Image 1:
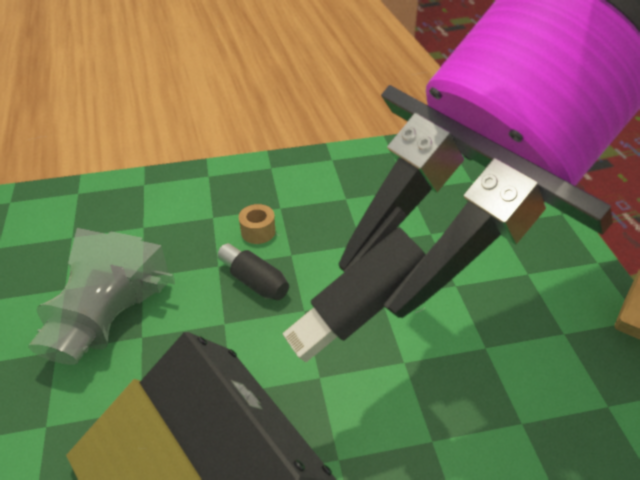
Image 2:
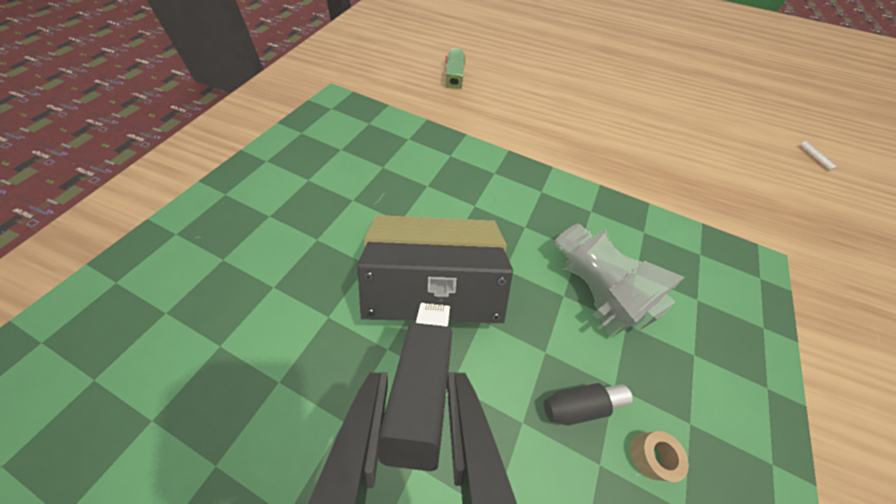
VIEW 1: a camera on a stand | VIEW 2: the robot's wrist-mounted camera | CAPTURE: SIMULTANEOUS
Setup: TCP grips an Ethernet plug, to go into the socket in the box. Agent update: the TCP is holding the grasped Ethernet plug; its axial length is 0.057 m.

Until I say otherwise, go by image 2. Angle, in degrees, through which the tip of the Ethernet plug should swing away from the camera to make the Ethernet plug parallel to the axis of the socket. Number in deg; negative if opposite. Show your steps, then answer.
Tip at (435, 310)
50 mm back along its center line: (412, 428)
If it were straight, that would be at (434, 419)
The difference has a component of 10.7 px away from the camera
At about 2.46 px/mm, that's 10.7 / 2.46 = 4.3 mm
Its back end leans asin(4.3 / 50) = 5° that way, so its tip points towards the camera
So: 5
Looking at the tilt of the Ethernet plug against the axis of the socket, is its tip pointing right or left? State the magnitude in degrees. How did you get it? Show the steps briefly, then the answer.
Tip at (435, 310)
50 mm back along its center line: (412, 428)
If it were straight, that would be at (434, 419)
The difference has a component of 22.4 px left
At about 3.64 px/mm, that's 22.4 / 3.64 = 6.2 mm
Its back end leans asin(6.2 / 50) = 7° that way, so its tip points right
So: 7 degrees right
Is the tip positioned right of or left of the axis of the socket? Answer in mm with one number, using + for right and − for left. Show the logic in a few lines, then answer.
Tip at (435, 310), socket at (442, 285)
Gap along the axis ≈ 25.0 mm
Pushed straight in, it lands at (435, 280)
Its miss has a component of 6.8 px left
Scale that way ≈ 2.06 px/mm
Offset = 6.8 / 2.06 = 3.3 mm
So: -3.3
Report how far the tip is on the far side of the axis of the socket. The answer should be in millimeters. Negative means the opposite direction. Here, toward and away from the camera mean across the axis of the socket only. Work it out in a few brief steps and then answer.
Image 2: tip at (435, 310), socket at (442, 285)
Image 1: tip at (294, 348), socket at (246, 394)
Let g be the gap along the axis, d the offset away from image 2's camera, and s the offset to the right in image 2
s ≈ -3.3 mm
In image 2 it looks 10.4 mm out along the axis: 0.52 g + 0.86 d + 0.02 s = 10.4
In image 1 it looks 23.0 mm out along the axis: 0.96 g + 0.24 d + 0.12 s = 23.0
Solving: g = 25.1 mm, d = -3.0 mm
So: -3.0
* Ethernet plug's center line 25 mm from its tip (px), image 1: (347, 303)
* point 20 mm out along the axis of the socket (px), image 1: (282, 354)
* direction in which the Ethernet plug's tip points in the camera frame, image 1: [-0.77, 0.64, 0.00]
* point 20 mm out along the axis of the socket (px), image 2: (442, 309)
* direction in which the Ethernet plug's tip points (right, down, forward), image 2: [0.09, -0.50, 0.86]
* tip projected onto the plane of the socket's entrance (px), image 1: (247, 400)
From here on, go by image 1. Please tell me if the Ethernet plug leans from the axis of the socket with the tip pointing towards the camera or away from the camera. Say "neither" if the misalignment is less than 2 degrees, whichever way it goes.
neither
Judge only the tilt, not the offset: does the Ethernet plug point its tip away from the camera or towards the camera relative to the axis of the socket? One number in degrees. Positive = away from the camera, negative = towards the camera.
-1
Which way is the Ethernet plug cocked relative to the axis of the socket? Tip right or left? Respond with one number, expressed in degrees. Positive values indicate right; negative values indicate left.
-9
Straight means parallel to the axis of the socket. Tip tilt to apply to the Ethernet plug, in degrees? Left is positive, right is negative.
-9°
